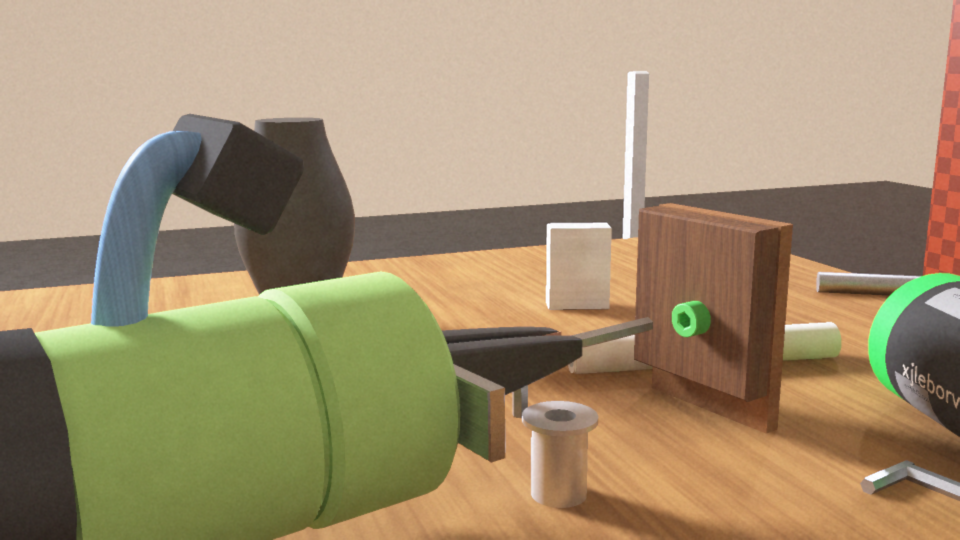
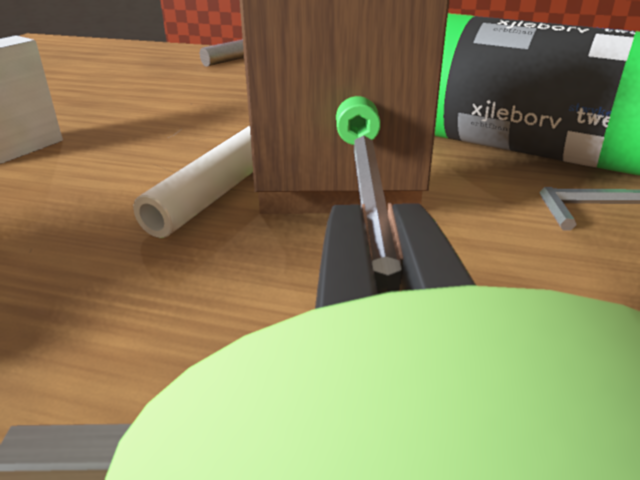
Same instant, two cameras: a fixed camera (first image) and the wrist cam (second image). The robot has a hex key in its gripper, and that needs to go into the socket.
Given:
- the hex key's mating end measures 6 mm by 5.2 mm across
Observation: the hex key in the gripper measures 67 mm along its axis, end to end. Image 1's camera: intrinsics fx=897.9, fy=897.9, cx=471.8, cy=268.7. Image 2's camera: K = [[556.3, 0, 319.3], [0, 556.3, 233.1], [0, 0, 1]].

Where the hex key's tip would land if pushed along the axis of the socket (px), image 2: [359, 118]
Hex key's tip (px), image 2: [363, 144]
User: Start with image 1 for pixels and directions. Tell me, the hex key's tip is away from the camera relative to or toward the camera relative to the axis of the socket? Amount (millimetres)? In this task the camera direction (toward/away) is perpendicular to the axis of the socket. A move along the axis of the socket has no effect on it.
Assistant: Toward, 1.0 mm
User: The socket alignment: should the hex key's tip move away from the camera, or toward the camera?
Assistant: Away
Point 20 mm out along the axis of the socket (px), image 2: [362, 151]
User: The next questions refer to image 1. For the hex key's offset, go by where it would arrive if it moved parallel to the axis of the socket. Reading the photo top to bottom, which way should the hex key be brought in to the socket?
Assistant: Toward the bottom
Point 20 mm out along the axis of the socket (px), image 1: [648, 329]
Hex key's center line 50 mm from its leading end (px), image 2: [379, 238]
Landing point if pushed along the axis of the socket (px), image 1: [684, 315]
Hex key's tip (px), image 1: [648, 324]
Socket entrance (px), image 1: [683, 320]
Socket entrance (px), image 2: [358, 125]
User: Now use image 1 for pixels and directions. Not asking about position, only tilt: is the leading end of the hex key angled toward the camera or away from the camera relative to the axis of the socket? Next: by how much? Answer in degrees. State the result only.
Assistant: Away, 0.1°
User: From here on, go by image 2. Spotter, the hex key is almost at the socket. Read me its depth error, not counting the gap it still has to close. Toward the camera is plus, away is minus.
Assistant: +2.3 mm
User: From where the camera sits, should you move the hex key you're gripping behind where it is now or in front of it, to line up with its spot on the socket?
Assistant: Behind
